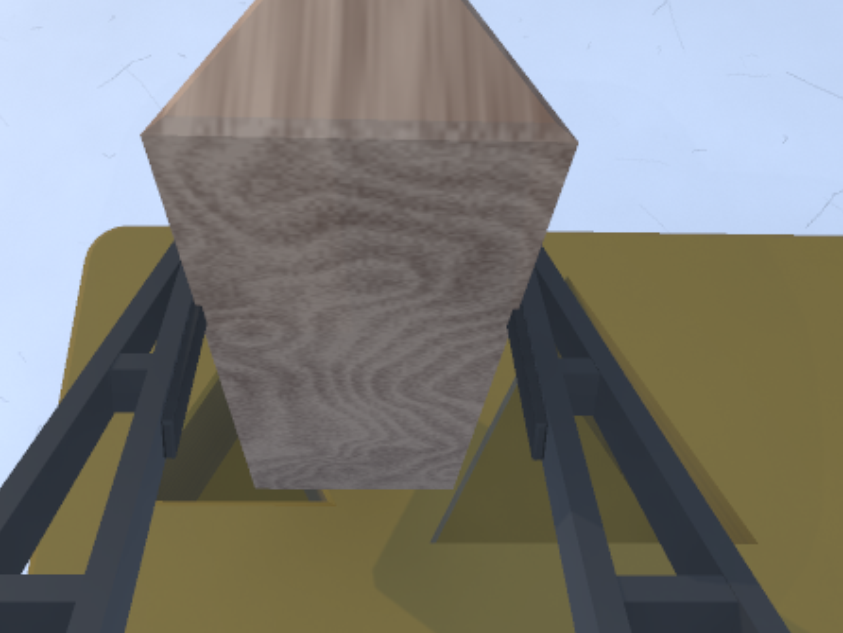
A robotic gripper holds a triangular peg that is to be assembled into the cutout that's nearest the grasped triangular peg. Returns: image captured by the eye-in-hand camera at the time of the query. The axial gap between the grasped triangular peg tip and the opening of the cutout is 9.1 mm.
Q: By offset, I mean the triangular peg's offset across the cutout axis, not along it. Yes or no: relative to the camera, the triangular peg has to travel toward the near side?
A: No

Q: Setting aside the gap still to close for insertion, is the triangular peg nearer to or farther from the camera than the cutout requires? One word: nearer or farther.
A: nearer

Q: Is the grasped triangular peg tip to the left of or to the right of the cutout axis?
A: right

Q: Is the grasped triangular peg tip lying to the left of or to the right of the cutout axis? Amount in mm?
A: 23.5 mm right

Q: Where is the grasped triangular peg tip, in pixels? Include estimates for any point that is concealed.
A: (355, 433)

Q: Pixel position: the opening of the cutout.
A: (235, 443)

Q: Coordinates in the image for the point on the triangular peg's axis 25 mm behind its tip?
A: (356, 393)

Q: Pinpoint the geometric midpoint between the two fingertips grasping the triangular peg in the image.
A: (359, 244)

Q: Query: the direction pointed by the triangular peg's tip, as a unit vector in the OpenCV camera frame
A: [-0.04, 0.56, 0.83]

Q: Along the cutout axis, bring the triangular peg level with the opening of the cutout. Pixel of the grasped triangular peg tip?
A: (355, 445)

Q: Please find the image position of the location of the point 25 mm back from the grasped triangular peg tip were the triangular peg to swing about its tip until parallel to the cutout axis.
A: (356, 393)

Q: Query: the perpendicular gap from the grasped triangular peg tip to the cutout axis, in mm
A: 24.1
